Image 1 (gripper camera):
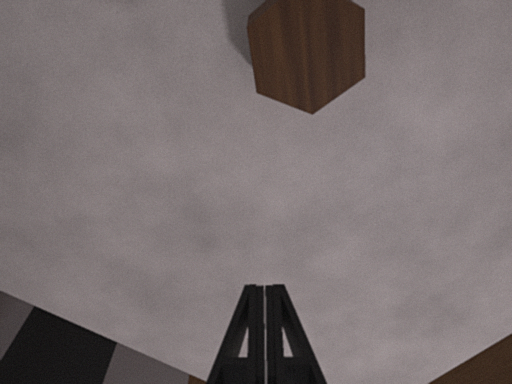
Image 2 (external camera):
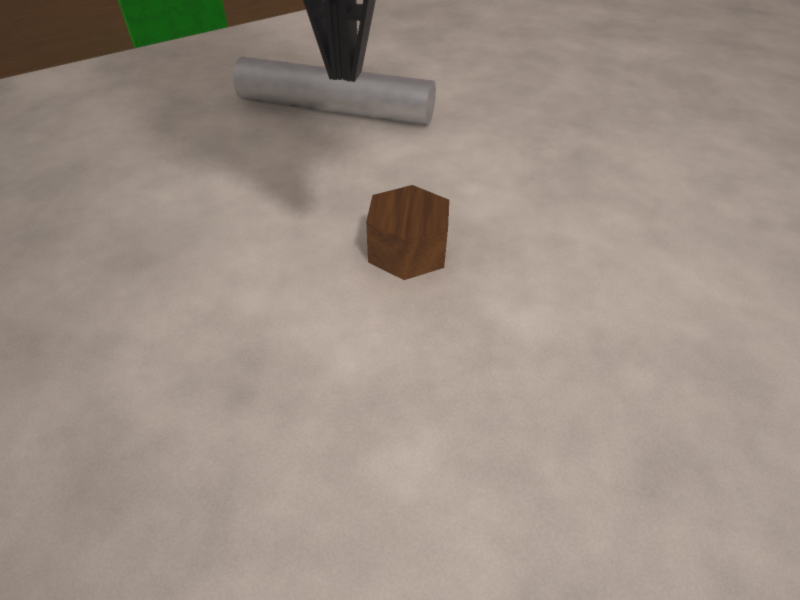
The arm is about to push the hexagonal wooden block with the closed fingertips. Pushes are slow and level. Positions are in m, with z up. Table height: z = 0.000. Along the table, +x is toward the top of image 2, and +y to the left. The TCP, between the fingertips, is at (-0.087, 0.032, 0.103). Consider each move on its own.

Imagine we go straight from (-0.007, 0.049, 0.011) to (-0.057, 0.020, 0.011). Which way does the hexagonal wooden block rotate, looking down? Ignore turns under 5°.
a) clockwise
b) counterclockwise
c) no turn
b

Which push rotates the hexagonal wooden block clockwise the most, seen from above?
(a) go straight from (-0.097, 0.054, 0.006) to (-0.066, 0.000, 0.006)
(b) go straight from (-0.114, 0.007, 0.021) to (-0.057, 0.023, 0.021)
(b)

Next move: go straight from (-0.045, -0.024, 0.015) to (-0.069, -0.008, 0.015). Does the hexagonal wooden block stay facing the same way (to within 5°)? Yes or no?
No

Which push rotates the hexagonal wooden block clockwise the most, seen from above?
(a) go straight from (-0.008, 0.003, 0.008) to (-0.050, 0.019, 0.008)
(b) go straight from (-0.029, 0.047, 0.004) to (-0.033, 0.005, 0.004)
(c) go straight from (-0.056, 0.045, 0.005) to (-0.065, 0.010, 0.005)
(b)

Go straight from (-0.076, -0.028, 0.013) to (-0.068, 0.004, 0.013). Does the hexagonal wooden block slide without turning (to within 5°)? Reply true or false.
false
